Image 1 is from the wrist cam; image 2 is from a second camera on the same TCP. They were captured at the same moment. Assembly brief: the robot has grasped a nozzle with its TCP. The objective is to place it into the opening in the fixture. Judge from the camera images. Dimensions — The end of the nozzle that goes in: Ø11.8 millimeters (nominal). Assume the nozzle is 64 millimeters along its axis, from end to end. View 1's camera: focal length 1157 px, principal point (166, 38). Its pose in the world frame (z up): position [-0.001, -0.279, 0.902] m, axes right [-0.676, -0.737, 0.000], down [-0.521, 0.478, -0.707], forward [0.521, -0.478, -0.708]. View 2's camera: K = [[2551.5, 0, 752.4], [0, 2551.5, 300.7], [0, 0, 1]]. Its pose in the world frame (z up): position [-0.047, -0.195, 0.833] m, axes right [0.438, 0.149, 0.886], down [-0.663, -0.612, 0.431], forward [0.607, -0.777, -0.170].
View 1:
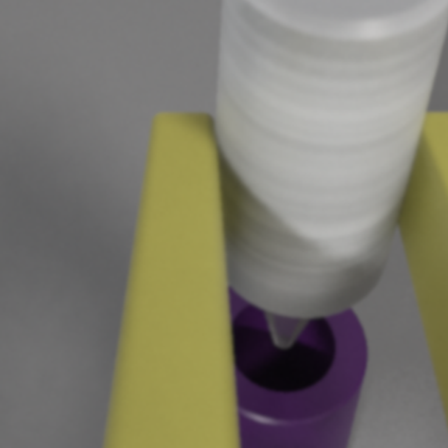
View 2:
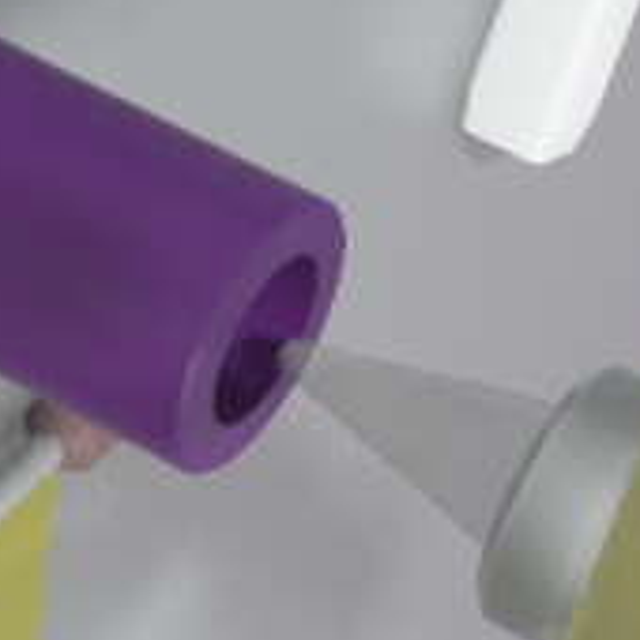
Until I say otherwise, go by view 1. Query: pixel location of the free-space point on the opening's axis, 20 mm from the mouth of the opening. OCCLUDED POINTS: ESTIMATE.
(294, 250)
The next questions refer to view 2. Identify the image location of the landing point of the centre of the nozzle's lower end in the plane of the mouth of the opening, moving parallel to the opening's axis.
(262, 341)
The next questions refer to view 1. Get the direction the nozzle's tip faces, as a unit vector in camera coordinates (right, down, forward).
[-0.01, 0.70, 0.71]
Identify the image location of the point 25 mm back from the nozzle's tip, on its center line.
(301, 220)
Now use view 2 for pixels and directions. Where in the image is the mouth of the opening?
(266, 340)
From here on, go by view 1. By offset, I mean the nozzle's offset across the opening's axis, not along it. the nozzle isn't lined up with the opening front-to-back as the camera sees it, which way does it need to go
back, away from the camera
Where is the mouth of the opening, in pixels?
(281, 342)
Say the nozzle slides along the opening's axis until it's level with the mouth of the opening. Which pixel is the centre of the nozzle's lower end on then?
(282, 347)
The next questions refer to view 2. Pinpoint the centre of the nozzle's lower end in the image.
(287, 353)
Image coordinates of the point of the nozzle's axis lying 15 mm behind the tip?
(473, 449)
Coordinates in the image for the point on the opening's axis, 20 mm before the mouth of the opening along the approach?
(515, 466)
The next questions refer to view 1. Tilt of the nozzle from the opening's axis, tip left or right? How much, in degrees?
0.4° left
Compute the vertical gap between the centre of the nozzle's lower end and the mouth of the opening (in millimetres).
2
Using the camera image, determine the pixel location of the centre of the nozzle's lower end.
(283, 339)
